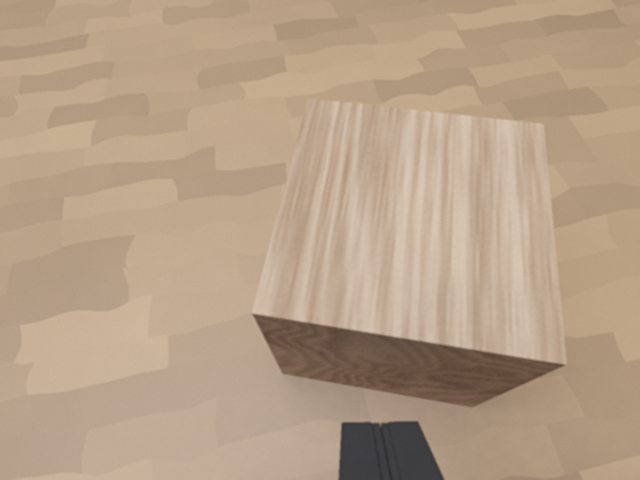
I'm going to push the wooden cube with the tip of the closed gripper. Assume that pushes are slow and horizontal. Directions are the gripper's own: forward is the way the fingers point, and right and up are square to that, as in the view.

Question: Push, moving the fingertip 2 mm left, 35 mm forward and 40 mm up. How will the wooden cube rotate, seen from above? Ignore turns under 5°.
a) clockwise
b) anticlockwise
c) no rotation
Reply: a

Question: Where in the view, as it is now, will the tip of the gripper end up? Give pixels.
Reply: (354, 234)

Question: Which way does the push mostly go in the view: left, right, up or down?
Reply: up

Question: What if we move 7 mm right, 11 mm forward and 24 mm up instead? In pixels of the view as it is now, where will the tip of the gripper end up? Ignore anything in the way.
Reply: (406, 326)

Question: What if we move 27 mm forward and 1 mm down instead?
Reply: (366, 389)

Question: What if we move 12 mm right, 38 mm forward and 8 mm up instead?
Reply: (402, 338)

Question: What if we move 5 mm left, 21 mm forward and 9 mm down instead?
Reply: (348, 429)
